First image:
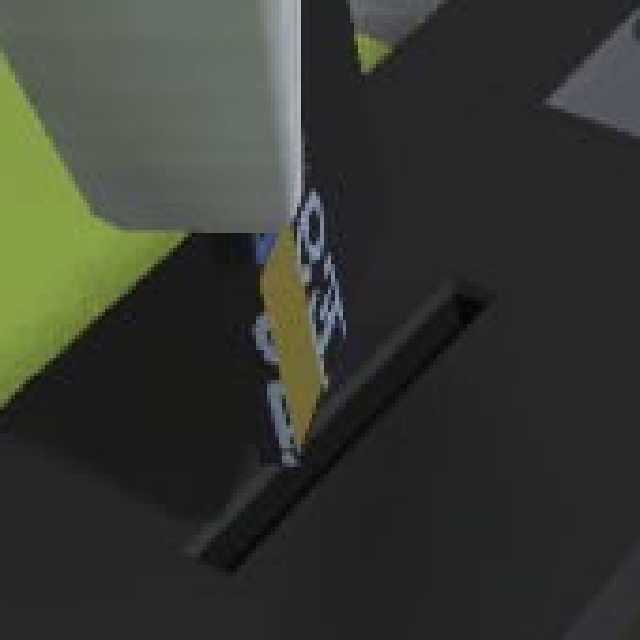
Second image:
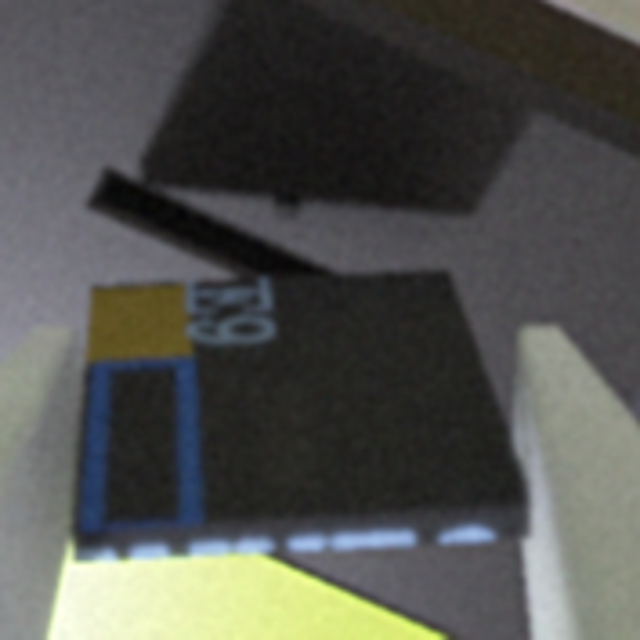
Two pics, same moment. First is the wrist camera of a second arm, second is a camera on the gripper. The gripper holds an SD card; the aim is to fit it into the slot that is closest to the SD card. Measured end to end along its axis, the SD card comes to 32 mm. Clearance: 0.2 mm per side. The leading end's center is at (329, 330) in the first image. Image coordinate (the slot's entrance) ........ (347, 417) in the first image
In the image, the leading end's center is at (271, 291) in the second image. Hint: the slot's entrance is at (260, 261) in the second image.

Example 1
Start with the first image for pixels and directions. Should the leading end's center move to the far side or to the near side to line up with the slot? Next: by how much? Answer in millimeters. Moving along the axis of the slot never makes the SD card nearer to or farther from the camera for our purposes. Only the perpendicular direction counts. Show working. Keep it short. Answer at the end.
The first image: leading end at (329, 330), slot at (347, 417)
The second image: leading end at (271, 291), slot at (260, 261)
Let g be the gap along the axis, d the offset away from the first image's camera, and s the offset to the right in the first image
s ≈ -0.1 mm
In the first image it looks 5.0 mm out along the axis: 0.72 g + 0.69 d = 5.0
In the second image it looks 1.0 mm across the axis (right is positive): 0.89 d + 0.45 s = 1.0
Solving: g = 5.8 mm, d = 1.2 mm
So: near side, 1.2 mm
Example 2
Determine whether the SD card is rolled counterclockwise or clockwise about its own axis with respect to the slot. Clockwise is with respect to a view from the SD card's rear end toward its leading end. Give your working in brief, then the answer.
Across its leading end, its midline runs from (311, 331) to (347, 330)
Matched to the slot, that would run from (314, 326) to (343, 335)
So it's rolled about 26° counterclockwise
So: counterclockwise
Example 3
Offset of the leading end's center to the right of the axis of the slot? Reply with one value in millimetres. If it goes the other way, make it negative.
-0.1
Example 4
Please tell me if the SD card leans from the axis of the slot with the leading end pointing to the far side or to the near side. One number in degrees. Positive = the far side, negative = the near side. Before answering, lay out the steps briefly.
Leading end at (329, 330)
10 mm back along its center line: (298, 182)
If it were straight, that would be at (304, 195)
The difference has a component of 14.3 px to the far side
At about 11.57 px/mm, that's 14.3 / 11.57 = 1.2 mm
Its rear end leans asin(1.2 / 10) = 7° that way, so its leading end points to the near side
So: -7
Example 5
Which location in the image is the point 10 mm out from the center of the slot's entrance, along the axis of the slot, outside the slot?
(323, 286)
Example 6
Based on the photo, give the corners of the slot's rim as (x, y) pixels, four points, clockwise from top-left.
(453, 284), (485, 296), (228, 565), (194, 549)
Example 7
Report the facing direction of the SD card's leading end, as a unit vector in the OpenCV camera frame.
[0.11, 0.88, 0.47]
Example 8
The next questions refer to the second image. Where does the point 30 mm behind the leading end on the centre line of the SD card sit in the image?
(302, 514)
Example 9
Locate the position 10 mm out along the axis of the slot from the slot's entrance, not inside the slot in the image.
(250, 328)
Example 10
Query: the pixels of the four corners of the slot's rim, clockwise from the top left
(109, 174), (423, 318), (408, 346), (95, 203)
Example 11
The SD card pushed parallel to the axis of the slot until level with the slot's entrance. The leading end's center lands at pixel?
(275, 254)
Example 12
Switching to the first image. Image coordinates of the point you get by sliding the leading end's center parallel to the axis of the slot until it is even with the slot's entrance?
(342, 403)
